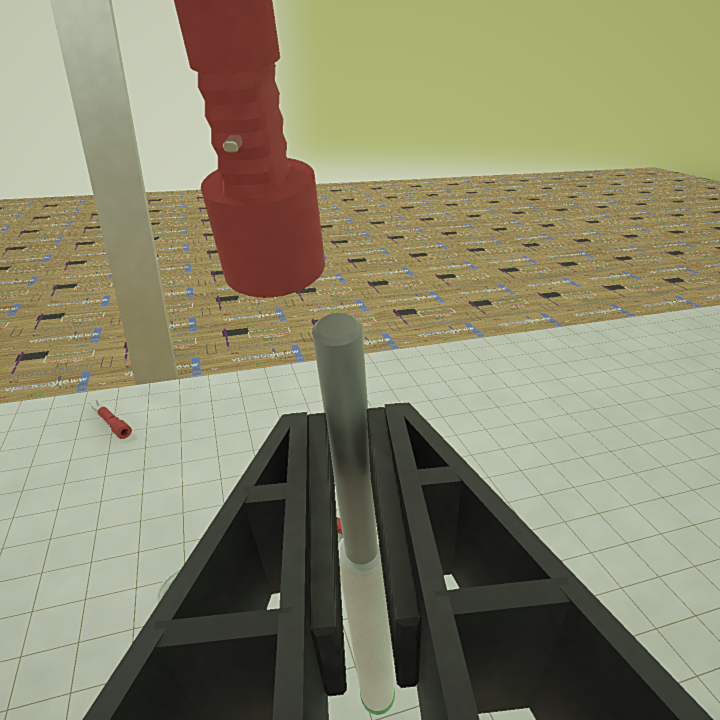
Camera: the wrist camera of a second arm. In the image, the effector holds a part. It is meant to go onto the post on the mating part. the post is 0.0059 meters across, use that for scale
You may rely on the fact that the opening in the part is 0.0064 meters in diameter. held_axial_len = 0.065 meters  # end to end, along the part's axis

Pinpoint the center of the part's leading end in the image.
[275, 269]
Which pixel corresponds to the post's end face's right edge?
[356, 322]
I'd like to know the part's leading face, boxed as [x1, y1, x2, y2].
[225, 244, 325, 299]
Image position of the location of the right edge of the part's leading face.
[325, 262]
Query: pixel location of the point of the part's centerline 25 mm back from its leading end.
[231, 39]
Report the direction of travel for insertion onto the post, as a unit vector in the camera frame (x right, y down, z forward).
[0.06, 0.74, 0.67]
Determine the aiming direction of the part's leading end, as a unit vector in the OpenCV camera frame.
[0.06, 0.74, 0.67]
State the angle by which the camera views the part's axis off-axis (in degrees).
59°
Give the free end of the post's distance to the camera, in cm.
6.2 cm
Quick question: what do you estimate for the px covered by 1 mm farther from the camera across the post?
5.4
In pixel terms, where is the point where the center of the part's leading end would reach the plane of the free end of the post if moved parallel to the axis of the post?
[278, 288]
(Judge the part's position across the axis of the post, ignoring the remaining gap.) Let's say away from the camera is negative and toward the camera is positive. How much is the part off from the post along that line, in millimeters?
-9 mm
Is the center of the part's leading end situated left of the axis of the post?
Yes
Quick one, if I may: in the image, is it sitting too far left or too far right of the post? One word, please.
left
